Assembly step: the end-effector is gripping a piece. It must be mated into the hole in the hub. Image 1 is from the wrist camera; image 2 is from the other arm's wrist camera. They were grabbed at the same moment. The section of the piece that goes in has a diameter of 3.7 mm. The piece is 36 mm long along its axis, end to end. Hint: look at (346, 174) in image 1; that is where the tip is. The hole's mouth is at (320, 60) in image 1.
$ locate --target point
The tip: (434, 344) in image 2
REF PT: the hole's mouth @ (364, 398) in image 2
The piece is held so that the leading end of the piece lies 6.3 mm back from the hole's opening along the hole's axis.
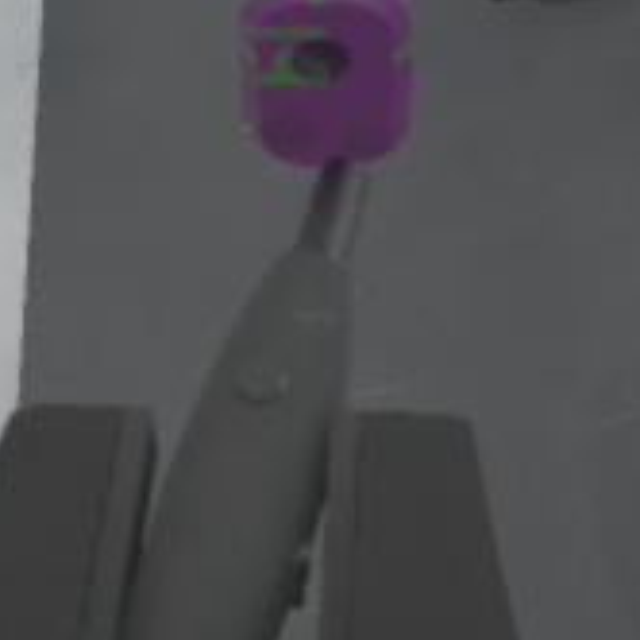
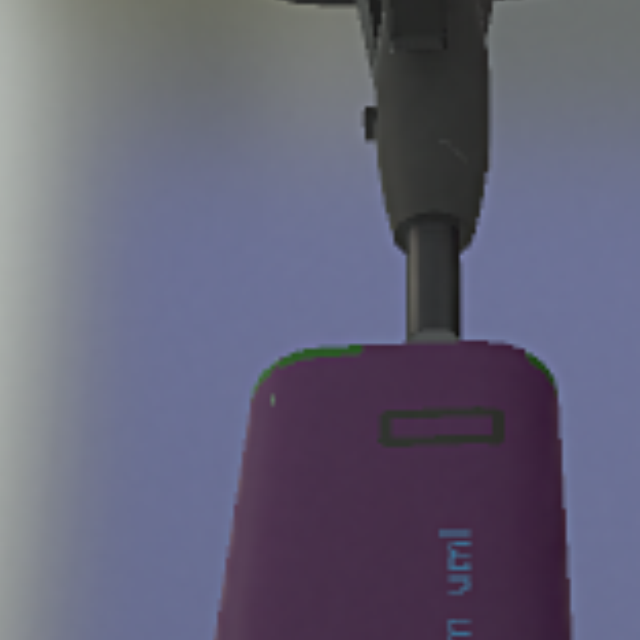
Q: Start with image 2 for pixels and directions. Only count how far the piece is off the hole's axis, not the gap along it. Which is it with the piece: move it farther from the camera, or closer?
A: Move it closer to the camera, 1.5 mm.
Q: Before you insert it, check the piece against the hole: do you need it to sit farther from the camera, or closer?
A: Closer
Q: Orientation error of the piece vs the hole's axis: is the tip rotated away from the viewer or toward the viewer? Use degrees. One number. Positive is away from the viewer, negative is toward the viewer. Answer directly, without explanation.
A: 13
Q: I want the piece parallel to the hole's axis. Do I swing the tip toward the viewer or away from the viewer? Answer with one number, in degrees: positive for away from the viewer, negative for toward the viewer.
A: -13
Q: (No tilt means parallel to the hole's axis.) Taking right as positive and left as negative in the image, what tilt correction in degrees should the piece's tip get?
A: -2°
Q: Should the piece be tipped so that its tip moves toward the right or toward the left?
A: Its tip should move toward the left.
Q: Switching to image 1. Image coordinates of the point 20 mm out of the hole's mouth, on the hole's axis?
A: (308, 313)
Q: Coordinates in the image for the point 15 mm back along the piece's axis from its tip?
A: (283, 369)
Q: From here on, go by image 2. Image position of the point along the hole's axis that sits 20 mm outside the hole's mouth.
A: (380, 191)
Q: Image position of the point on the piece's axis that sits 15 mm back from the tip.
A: (433, 164)
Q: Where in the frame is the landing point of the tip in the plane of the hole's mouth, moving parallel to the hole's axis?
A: (432, 416)
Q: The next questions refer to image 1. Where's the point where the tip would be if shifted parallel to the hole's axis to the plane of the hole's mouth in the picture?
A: (347, 103)
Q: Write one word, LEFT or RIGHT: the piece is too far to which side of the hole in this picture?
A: RIGHT
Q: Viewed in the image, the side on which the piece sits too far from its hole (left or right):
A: Right
